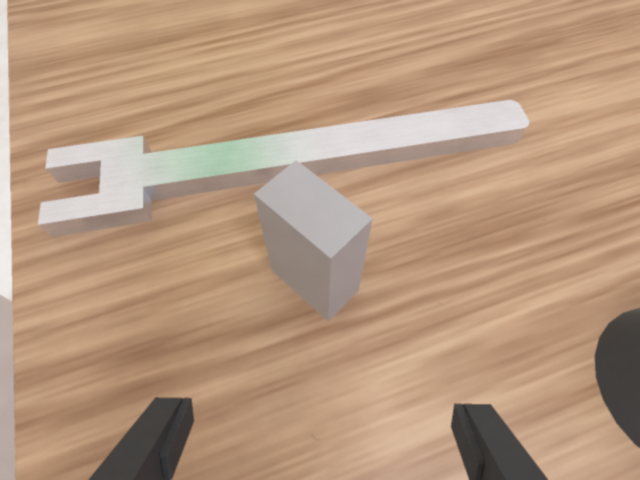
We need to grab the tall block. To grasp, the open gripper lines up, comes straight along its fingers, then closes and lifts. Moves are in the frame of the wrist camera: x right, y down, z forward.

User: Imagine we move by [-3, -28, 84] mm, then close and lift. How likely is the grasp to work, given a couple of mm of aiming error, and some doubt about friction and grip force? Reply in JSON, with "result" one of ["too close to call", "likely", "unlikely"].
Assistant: {"result": "unlikely"}

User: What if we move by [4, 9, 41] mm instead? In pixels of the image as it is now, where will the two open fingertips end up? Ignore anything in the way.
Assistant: [240, 388] and [425, 392]

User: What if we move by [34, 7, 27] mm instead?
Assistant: [333, 397] and [539, 401]

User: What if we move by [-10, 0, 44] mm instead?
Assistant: [201, 359] and [383, 362]

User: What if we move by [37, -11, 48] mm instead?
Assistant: [339, 324] and [517, 327]
